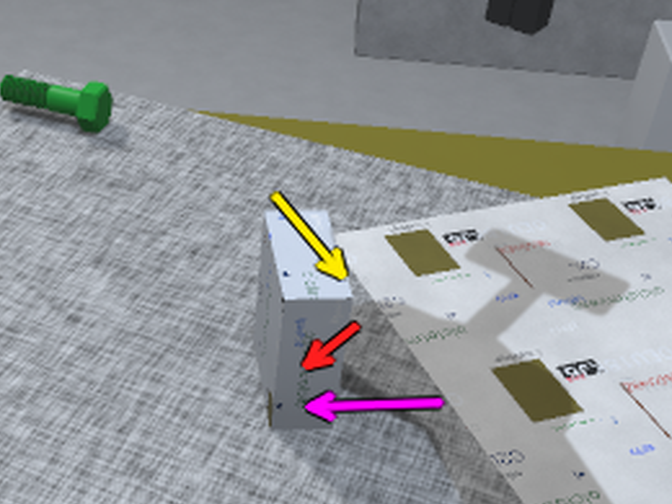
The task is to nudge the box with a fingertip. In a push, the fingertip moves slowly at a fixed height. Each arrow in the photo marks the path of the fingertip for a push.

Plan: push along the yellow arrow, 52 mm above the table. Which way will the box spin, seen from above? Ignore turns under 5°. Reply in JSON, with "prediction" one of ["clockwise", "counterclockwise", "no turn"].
{"prediction": "clockwise"}
